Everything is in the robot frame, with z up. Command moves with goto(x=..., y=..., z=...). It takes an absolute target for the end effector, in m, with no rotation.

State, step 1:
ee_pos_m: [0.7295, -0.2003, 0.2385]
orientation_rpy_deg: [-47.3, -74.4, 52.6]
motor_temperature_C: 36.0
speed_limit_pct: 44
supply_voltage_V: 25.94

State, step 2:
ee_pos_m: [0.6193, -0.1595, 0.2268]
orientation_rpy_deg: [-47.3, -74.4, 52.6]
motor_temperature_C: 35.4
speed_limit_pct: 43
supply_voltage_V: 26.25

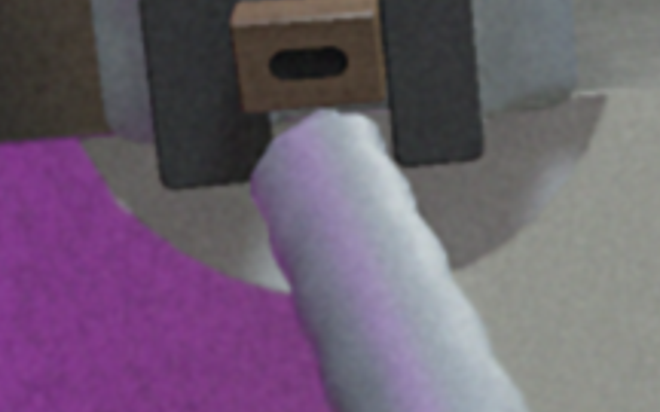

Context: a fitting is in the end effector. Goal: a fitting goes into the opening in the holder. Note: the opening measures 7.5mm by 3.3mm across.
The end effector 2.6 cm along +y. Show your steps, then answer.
Now at [0.6193, -0.1595, 0.2268]
Move by [0.0000, 0.0260, 0.0000]
x: 0.6193 + 0.0000 = 0.6193
y: -0.1595 + 0.0260 = -0.1335
z: 0.2268 + 0.0000 = 0.2268
=> goto(x=0.6193, y=-0.1335, z=0.2268)
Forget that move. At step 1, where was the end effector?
[0.7295, -0.2003, 0.2385]
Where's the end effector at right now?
[0.6193, -0.1595, 0.2268]
